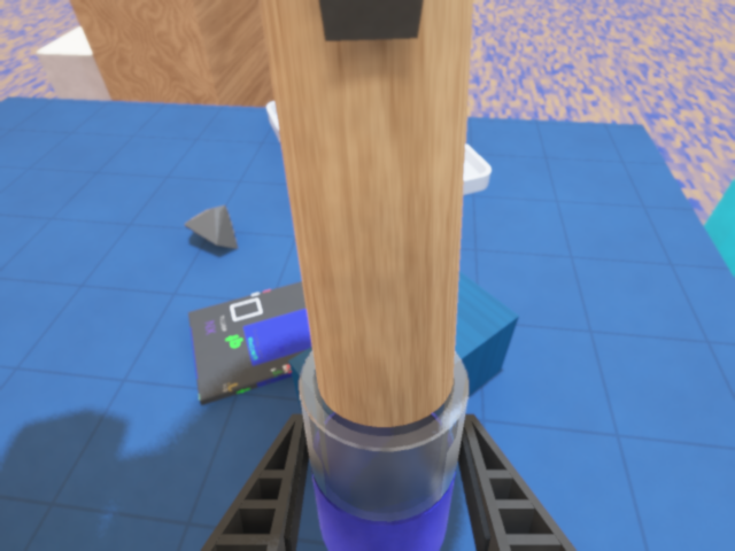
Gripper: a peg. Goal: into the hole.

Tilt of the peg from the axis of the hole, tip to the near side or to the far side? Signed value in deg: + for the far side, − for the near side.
-4
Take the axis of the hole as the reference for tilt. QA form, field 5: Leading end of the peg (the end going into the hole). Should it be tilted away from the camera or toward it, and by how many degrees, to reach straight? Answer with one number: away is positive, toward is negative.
4°
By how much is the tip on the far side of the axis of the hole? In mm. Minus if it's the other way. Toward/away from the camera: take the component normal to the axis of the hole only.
-3
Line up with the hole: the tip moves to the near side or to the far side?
Far side
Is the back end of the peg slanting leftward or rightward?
It slants leftward.
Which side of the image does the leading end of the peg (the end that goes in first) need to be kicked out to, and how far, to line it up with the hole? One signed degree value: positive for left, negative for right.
2°
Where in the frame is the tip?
(385, 373)
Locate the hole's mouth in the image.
(383, 375)
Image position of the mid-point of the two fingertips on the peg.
(361, 32)
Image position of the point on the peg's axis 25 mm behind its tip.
(379, 254)
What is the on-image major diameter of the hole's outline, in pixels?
142
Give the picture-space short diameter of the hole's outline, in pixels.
107
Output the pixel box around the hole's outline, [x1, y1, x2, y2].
[313, 328, 454, 436]
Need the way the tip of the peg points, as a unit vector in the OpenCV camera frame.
[0.05, 0.85, 0.52]
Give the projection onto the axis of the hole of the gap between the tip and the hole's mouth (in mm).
4
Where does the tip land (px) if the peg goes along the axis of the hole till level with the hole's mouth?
(384, 387)
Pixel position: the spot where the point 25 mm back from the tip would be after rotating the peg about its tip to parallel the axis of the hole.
(385, 260)
